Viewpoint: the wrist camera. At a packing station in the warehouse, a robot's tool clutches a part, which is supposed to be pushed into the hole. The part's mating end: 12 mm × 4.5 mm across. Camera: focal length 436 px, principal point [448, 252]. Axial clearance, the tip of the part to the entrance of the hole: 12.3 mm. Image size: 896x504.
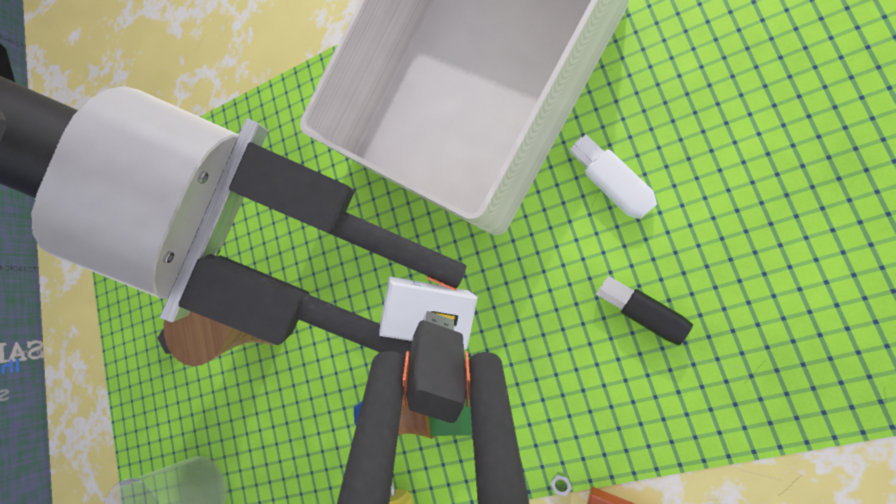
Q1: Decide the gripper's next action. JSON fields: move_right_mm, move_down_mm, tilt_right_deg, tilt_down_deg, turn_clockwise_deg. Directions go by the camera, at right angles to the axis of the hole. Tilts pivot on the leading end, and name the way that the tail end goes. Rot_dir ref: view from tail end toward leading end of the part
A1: {"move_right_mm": 4.1, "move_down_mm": 2.6, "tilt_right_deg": 8, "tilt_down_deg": -19, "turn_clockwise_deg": -9}
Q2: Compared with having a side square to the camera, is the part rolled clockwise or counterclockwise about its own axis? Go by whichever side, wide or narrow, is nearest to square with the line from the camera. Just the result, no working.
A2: clockwise
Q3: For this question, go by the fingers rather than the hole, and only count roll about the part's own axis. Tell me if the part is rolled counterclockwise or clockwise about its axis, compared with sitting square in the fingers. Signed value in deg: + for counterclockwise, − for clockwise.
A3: -22
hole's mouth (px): [443, 318]
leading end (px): [438, 319]
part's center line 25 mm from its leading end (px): [437, 356]
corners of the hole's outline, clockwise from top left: [430, 310], [458, 315], [456, 326], [428, 322]
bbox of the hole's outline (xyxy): [428, 310, 458, 326]
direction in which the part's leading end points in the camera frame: [-0.01, -0.39, 0.92]
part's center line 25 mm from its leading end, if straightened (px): [448, 334]
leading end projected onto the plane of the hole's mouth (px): [434, 313]
